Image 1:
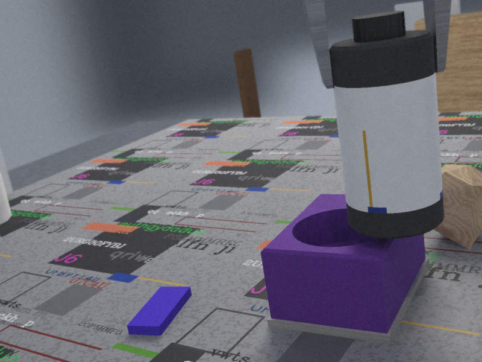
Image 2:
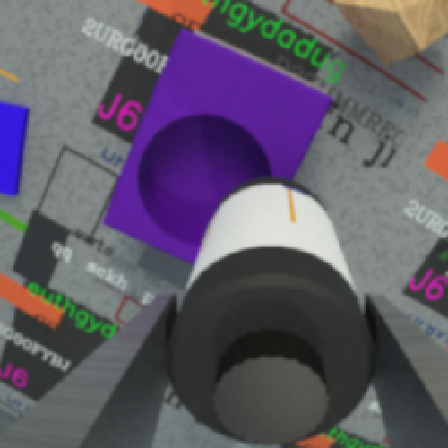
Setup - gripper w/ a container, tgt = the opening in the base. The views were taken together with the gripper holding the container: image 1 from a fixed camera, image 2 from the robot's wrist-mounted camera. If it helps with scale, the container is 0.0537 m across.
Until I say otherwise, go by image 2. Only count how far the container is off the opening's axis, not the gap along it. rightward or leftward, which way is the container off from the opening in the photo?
rightward
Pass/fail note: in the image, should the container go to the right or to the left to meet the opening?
To the left
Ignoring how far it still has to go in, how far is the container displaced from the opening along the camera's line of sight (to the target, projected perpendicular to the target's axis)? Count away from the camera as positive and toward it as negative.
+14.6 mm
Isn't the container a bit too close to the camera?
No
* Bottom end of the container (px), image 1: [395, 221]
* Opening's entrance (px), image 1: [341, 226]
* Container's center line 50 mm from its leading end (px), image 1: [388, 137]
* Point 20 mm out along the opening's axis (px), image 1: [337, 196]
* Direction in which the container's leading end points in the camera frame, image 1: [0.15, 0.94, 0.29]
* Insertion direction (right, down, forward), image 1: [0.15, 0.94, 0.29]
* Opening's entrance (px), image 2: [203, 182]
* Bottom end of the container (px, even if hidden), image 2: [270, 235]
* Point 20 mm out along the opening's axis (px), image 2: [197, 193]
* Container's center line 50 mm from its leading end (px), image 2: [270, 283]
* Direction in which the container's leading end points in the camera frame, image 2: [0.00, -0.32, 0.95]
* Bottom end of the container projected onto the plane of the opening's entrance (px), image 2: [270, 229]
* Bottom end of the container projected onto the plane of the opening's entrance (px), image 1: [396, 233]
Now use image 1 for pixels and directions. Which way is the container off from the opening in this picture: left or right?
right
